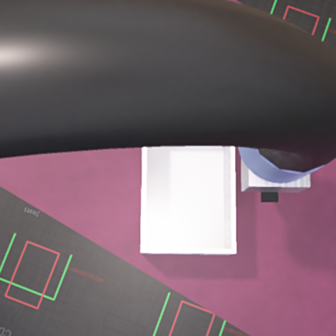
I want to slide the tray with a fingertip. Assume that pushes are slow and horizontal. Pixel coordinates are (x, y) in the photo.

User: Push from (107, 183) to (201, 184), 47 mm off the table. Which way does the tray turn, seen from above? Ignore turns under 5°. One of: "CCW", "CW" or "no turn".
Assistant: no turn
